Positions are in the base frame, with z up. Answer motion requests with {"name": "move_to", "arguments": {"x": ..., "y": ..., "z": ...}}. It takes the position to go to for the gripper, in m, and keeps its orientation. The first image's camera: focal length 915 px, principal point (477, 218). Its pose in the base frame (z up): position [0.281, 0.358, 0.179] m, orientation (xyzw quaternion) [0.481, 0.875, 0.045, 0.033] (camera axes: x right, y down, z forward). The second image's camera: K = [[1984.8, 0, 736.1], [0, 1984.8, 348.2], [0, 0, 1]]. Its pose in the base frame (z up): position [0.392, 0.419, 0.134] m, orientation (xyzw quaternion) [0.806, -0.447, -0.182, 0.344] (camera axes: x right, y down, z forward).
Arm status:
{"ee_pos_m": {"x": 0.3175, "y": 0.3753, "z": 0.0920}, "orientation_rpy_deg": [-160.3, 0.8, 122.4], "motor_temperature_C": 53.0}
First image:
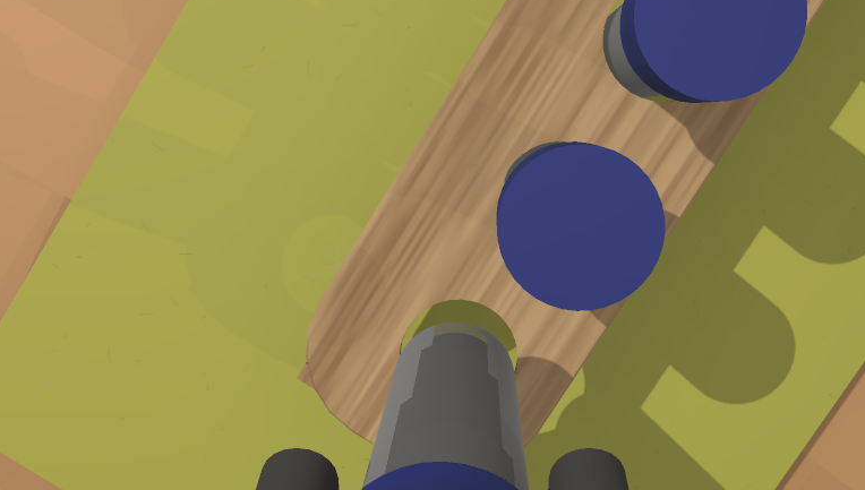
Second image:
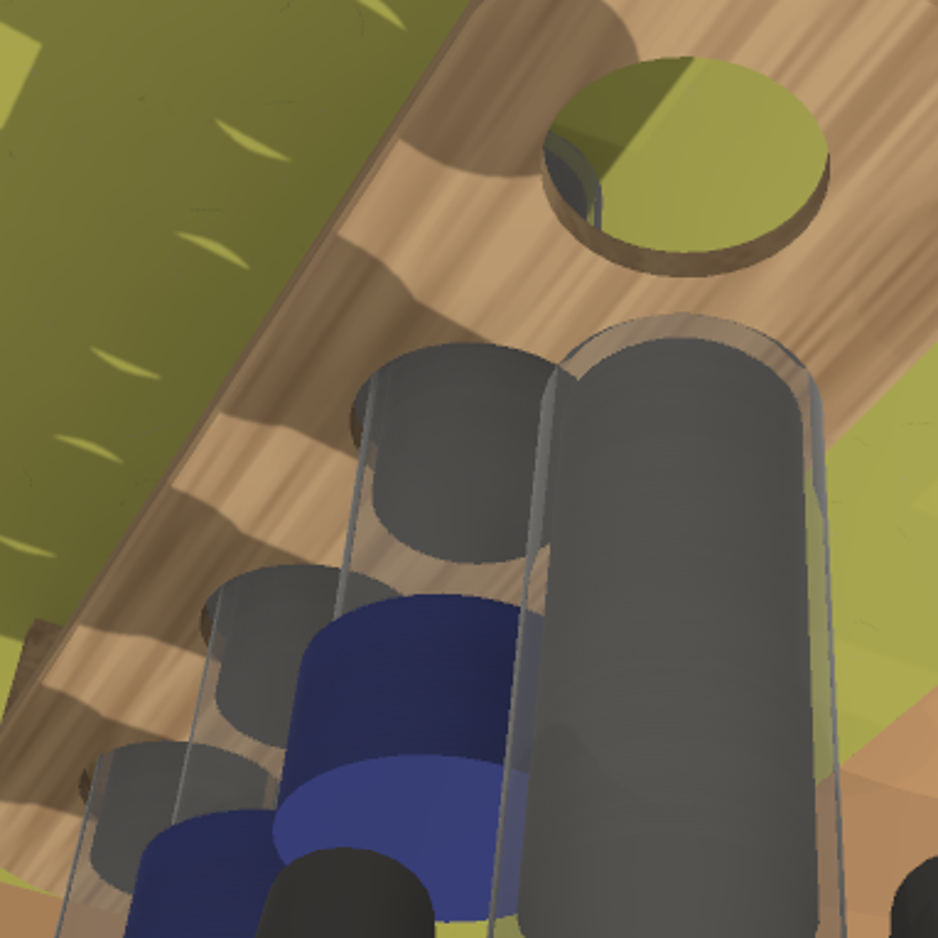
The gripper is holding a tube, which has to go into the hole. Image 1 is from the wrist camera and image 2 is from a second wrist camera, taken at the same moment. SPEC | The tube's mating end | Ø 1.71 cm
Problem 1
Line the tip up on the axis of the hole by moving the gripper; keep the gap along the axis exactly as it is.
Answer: {"name": "move_to", "arguments": {"x": 0.3194, "y": 0.3763, "z": 0.0920}}
